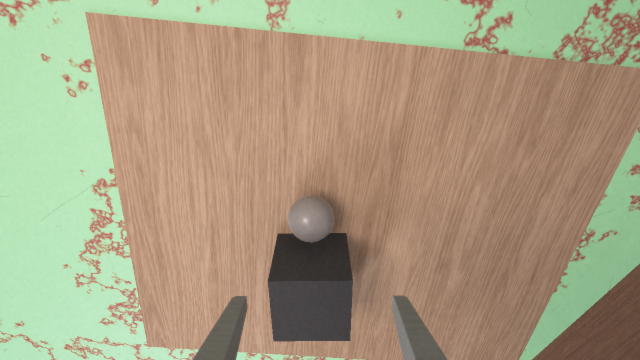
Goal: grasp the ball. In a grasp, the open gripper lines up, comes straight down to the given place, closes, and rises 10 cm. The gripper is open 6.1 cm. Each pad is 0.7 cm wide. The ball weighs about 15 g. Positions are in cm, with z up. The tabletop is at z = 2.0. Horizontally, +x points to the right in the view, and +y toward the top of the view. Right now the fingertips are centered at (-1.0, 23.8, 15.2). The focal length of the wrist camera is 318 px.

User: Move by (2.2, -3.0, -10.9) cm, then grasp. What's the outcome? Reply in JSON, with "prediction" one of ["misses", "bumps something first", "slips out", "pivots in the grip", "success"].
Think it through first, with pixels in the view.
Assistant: Open fingertips: (308, 223) and (387, 223)
Their height above the table: 2.3 cm
Way in: a finger hits the ball at (307, 231).
Answer: {"prediction": "bumps something first"}
